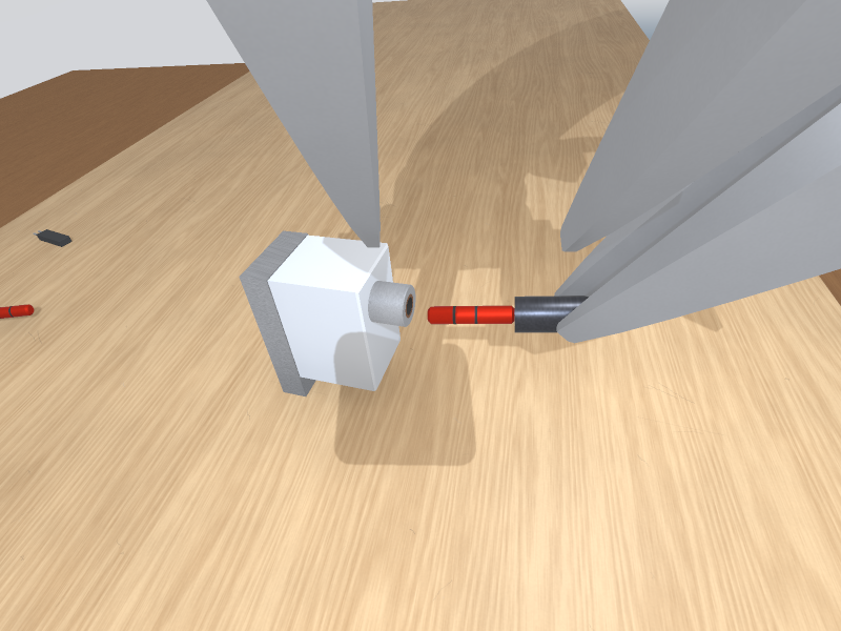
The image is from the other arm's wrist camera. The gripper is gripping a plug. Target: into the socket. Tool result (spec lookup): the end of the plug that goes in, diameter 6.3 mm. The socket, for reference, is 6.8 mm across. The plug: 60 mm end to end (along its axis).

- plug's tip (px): (428, 315)
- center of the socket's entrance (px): (409, 306)
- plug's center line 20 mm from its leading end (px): (485, 314)
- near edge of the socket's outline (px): (406, 305)
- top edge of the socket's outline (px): (410, 296)
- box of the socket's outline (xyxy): [406, 296, 412, 315]
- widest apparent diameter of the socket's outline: 19 px
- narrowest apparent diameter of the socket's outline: 5 px
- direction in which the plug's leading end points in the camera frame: [-0.98, 0.00, 0.20]
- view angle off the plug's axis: 80 deg
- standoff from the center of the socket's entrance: 8.6 mm
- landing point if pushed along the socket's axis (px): (405, 312)

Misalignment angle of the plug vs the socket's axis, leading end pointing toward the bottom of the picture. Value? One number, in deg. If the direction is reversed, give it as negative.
8

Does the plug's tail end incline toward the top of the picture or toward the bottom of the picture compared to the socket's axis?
up

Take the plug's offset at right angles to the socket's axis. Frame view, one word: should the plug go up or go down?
up

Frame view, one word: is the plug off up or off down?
down

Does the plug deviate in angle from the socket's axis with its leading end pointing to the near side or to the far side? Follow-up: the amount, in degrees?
5 deg to the near side

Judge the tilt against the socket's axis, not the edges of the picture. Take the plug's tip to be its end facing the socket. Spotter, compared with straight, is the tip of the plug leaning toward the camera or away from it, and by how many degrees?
Toward the camera, 5°

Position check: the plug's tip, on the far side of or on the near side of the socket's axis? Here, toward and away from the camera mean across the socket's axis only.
near side

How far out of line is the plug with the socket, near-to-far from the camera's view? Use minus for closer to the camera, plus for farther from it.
-3.9 mm
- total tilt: 10 deg
